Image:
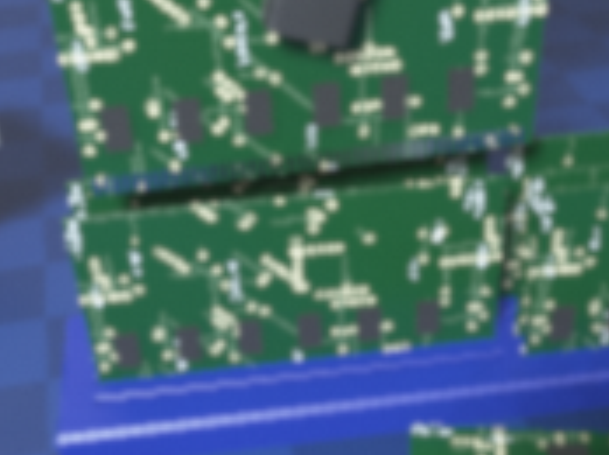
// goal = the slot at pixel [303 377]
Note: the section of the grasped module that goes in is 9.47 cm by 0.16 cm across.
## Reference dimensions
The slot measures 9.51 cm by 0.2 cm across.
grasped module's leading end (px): [315, 167]
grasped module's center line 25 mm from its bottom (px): [310, 53]
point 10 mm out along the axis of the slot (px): [301, 343]
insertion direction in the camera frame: [0.03, 0.77, 0.64]
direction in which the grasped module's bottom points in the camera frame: [0.03, 0.77, 0.64]
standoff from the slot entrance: 48.6 mm
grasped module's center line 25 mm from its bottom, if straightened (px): [310, 53]
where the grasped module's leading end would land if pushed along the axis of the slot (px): [324, 349]

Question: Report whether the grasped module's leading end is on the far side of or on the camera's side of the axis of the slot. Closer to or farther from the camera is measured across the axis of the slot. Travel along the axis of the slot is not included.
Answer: far side

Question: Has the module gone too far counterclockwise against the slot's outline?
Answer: Yes

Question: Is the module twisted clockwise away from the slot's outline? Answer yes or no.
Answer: No
